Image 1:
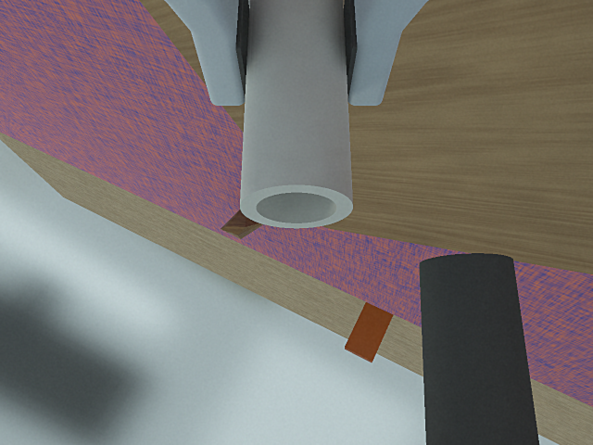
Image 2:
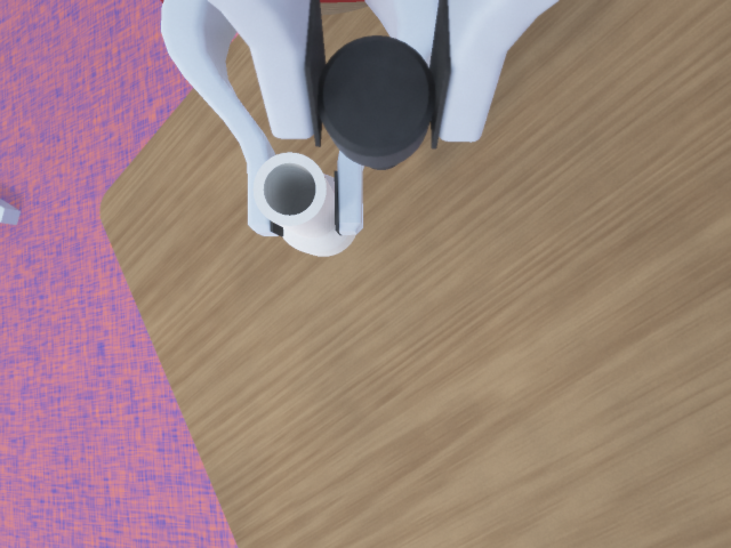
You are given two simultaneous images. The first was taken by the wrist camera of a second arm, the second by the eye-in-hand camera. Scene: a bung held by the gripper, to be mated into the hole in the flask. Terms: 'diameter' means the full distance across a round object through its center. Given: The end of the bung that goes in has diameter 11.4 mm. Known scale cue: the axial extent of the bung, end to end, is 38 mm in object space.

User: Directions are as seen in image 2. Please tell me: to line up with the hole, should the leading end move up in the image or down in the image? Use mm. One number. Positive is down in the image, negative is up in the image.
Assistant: +8

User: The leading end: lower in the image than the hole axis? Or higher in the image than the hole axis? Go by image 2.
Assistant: Higher

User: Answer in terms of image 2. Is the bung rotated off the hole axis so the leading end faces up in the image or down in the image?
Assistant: Up

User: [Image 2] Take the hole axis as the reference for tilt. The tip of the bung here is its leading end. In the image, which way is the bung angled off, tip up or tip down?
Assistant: Tip up

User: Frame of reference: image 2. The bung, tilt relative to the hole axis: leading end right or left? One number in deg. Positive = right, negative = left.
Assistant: +1

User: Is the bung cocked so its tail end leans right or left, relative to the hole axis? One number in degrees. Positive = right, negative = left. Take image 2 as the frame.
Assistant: -1

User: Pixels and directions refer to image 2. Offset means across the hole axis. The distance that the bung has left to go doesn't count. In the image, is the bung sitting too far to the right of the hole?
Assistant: Yes
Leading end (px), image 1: (464, 262)
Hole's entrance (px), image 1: (296, 209)
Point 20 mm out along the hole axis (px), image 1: (296, 353)
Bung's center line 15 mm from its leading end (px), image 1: (476, 395)
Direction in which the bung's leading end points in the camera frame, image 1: [0.02, -0.96, 0.28]
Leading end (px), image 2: (381, 143)
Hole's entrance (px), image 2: (289, 189)
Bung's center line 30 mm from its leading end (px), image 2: (377, 109)
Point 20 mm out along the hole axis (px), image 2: (271, 171)
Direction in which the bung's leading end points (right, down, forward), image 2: [0.05, -0.07, 1.00]
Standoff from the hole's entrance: 10 mm
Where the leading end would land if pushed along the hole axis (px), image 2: (381, 154)
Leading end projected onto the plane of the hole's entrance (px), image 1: (454, 187)

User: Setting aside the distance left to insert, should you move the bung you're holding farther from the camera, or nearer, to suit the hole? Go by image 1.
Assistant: Farther

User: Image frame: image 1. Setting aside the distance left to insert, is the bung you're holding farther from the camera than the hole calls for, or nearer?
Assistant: Nearer
